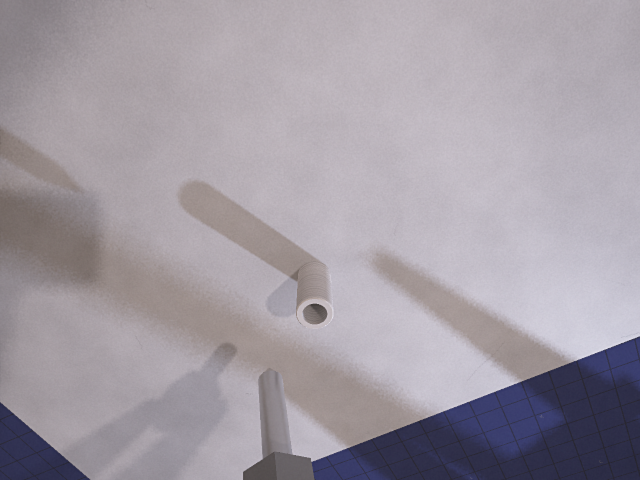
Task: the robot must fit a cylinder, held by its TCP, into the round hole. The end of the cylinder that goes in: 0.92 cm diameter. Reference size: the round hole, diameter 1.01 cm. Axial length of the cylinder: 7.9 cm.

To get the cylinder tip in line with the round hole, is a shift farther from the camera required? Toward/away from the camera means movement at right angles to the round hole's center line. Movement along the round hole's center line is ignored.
No
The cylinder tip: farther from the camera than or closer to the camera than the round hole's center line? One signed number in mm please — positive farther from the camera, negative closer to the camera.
+16.4
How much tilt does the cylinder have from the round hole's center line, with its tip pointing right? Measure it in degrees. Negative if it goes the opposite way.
-9
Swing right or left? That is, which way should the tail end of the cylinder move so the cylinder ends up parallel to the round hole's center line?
Left
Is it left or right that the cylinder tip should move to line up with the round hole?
Right
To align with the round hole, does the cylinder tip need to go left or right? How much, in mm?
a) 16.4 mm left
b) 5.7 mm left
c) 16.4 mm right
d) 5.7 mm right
c
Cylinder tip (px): (269, 370)
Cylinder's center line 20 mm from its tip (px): (273, 410)
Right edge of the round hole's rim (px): (327, 314)
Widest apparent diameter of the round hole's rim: 25 px
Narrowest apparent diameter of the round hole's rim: 21 px
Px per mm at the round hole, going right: 2.5
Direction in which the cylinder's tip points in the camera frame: [-0.16, -0.42, 0.89]
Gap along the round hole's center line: 14.9 mm
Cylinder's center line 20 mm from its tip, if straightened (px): (264, 410)
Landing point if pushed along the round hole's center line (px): (272, 344)
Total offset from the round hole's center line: 23.2 mm
